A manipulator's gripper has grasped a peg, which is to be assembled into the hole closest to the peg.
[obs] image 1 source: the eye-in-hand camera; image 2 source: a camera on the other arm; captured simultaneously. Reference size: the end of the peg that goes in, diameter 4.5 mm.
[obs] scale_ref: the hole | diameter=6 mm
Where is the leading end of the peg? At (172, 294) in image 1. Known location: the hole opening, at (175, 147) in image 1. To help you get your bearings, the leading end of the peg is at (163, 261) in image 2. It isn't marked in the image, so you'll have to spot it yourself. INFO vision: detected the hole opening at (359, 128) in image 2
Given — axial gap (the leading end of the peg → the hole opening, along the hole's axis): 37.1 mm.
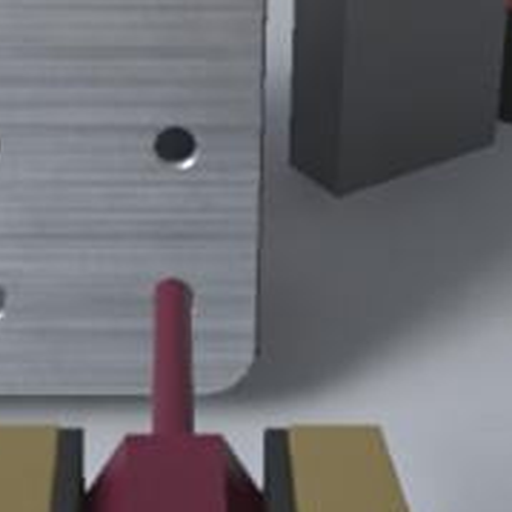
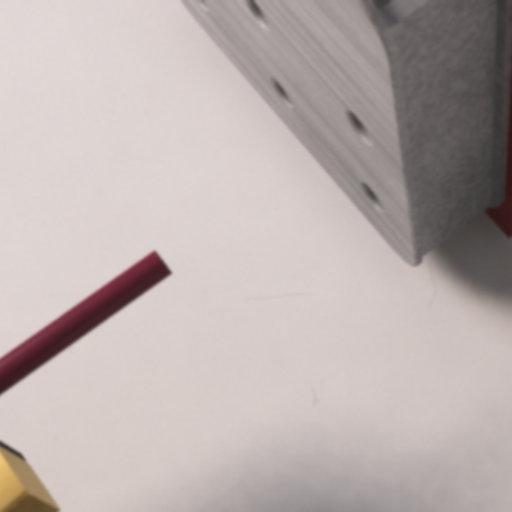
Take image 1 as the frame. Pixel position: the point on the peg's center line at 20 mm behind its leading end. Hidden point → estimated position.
(173, 397)
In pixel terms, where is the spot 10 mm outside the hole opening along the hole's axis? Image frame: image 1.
(176, 182)
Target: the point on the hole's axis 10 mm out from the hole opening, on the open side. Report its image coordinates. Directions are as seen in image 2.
(308, 163)
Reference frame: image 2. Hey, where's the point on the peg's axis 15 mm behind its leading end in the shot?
(81, 319)
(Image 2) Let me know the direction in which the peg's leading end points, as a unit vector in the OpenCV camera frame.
[0.78, -0.60, 0.20]
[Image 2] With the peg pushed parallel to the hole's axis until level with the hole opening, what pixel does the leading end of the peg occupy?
(356, 125)
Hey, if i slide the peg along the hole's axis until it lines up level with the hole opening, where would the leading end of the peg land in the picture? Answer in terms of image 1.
(171, 148)
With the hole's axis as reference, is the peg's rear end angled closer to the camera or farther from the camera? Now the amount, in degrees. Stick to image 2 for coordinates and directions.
0°
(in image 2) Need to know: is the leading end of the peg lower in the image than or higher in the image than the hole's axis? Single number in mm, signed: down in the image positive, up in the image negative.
-0.5
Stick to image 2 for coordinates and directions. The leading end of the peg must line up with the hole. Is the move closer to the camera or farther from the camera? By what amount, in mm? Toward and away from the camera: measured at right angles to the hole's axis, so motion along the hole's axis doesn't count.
0.3 mm closer
